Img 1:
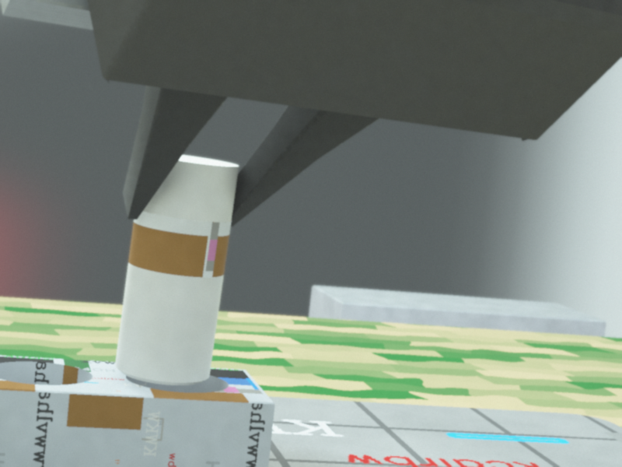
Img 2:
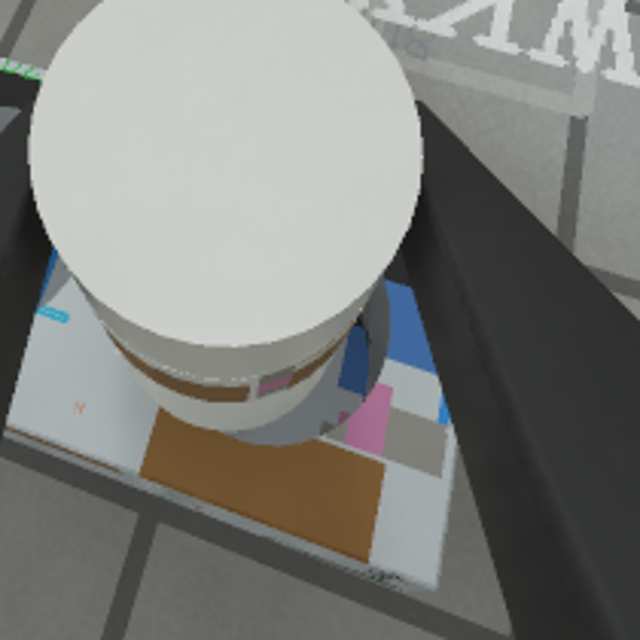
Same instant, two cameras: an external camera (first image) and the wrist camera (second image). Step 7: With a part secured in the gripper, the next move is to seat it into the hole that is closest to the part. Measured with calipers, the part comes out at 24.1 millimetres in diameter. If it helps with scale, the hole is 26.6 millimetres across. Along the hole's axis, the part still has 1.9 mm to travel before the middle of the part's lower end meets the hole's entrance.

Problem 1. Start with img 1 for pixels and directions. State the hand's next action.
Tilt the part's top 2.0 degrees left, pivoting on its leading end. Shift the part 0.41 cm right and 0.22 cm away from the camera. Then slide it straight in.
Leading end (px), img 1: (161, 373)
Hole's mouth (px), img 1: (177, 380)
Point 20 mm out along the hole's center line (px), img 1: (185, 304)
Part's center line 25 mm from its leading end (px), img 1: (174, 278)
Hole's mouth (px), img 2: (268, 307)
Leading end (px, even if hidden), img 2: (226, 304)
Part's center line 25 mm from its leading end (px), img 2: (225, 249)
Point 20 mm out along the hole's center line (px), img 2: (271, 257)
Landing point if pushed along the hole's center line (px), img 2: (226, 308)
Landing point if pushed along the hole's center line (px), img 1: (161, 381)
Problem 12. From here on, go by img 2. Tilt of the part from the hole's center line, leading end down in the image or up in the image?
Up
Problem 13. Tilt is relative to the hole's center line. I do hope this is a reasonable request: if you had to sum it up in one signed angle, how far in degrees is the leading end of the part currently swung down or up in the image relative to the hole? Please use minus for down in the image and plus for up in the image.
+2.4°
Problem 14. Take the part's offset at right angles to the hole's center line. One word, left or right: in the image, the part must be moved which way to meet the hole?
right
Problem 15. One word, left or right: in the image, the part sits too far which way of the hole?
left
